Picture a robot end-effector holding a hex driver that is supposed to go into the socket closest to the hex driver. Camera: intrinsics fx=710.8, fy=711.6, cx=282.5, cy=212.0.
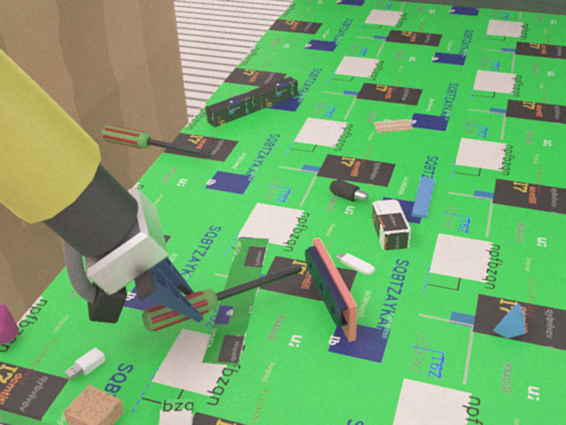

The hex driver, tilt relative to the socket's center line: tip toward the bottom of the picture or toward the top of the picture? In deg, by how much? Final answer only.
6 degrees up
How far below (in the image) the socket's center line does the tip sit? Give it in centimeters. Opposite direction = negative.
-0.02
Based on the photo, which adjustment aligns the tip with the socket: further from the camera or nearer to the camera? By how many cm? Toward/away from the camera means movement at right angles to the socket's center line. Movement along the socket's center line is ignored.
Can't tell exactly from this view: probably between 0.80 cm nearer and 0.90 cm further. I'd look again from closer, or from another side.
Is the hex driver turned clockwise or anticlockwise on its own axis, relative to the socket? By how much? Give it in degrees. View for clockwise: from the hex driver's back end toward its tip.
Hard to tell from this view: somewhere between 23 degrees clockwise and 34 degrees anticlockwise. I'd look again from closer, or from another side.
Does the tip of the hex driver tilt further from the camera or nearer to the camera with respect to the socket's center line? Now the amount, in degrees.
7 degrees further
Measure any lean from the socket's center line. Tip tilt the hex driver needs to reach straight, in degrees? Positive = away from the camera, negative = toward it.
-7°
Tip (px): (300, 268)
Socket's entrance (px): (310, 266)
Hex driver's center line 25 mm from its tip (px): (275, 276)
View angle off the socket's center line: 76 degrees
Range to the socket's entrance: 65.8 cm
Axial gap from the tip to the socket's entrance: 0.99 cm
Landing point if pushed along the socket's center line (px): (310, 265)
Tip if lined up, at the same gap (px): (300, 268)
